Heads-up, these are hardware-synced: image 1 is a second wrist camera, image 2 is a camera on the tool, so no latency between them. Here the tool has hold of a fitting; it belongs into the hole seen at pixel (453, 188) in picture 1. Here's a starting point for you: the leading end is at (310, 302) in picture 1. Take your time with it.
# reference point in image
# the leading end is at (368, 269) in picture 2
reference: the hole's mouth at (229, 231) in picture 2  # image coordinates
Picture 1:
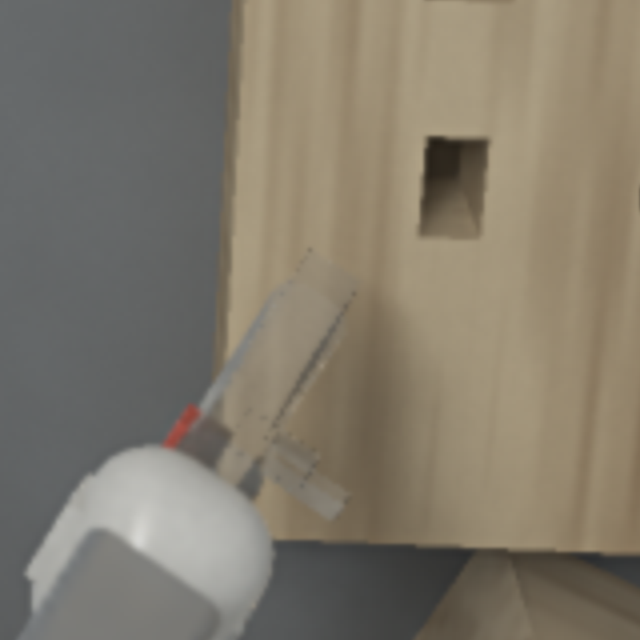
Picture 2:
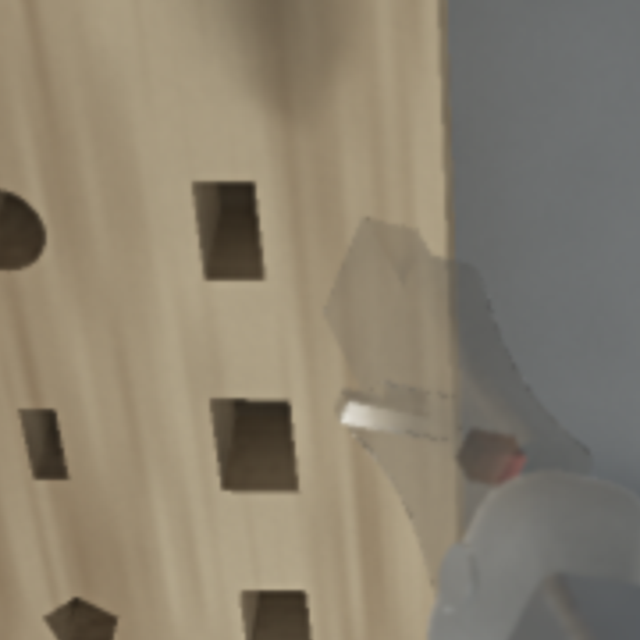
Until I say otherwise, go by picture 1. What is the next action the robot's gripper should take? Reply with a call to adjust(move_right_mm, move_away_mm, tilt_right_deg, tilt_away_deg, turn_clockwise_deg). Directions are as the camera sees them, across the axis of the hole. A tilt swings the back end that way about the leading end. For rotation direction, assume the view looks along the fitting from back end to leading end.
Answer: adjust(13.0, -0.2, 19, 7, -26)
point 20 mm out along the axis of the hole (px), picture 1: (495, 308)
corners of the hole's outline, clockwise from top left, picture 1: (425, 136), (489, 138), (480, 240), (417, 237)
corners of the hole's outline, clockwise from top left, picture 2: (191, 180), (254, 181), (265, 280), (204, 280)
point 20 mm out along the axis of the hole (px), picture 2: (197, 373)
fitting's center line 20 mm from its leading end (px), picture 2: (450, 420)
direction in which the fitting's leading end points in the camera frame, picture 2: [-0.34, -0.67, 0.66]
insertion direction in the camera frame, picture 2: [0.00, -0.70, 0.71]
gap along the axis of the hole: 12.4 mm
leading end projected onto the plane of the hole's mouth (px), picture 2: (379, 186)
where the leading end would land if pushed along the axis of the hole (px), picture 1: (296, 229)
